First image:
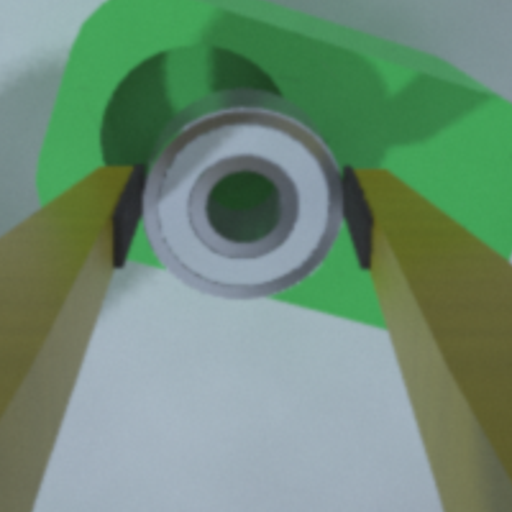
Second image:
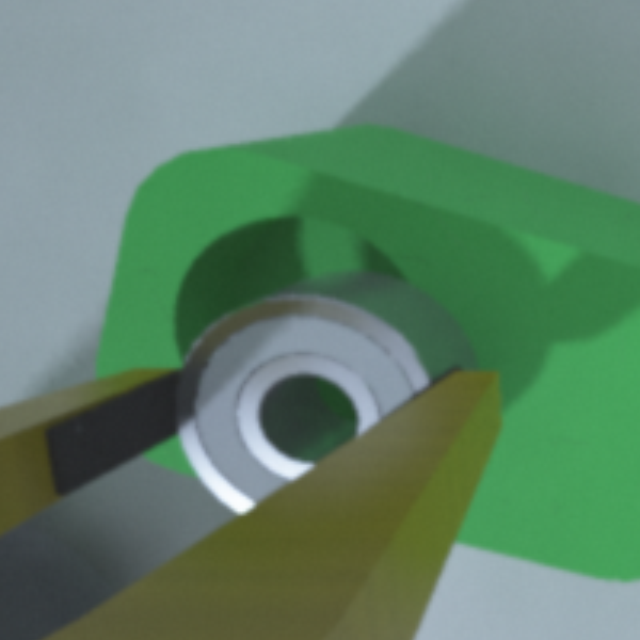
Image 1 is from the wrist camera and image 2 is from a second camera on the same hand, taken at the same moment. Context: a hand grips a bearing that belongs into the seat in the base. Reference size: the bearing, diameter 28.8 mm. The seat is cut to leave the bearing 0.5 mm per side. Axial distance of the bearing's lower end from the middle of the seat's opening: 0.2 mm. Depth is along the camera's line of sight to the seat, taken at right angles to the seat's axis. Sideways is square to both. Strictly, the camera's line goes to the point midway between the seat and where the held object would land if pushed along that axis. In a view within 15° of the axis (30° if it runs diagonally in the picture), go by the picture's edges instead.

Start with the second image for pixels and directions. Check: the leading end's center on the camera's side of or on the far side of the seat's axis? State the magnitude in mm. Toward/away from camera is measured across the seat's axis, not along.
camera's side, 2.5 mm
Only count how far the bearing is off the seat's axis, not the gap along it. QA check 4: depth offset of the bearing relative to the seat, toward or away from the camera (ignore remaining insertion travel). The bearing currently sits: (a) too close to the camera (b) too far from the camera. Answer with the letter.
a
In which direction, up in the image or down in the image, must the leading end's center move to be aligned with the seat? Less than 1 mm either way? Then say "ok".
up
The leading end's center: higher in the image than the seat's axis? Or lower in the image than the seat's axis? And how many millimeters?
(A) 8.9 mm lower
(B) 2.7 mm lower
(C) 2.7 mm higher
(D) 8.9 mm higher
A
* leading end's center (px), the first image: (241, 177)
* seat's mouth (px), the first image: (197, 139)
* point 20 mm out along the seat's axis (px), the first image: (193, 192)
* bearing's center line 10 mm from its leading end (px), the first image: (244, 205)
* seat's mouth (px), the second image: (301, 334)
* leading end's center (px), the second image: (362, 382)
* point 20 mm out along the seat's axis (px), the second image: (174, 401)
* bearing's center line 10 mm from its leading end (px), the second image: (312, 416)
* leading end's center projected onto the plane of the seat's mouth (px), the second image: (363, 381)
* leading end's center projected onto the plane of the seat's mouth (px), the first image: (241, 177)
